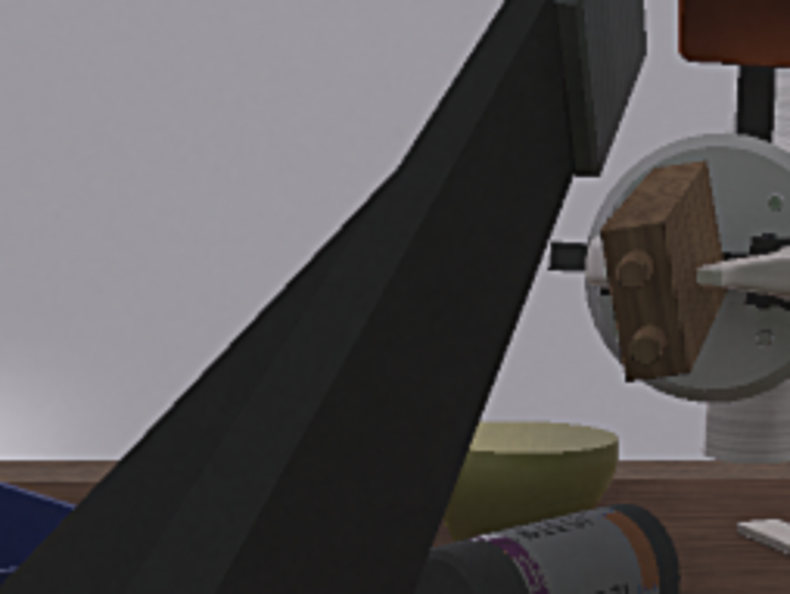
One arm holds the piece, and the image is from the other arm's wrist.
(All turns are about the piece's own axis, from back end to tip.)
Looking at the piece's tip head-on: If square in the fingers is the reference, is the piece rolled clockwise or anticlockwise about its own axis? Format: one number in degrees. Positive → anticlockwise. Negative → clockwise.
12
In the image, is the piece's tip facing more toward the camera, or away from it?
Toward
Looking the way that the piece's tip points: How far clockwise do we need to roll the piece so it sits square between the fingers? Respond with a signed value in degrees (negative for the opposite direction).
-12
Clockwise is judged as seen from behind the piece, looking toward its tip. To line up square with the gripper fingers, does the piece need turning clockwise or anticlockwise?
Anticlockwise
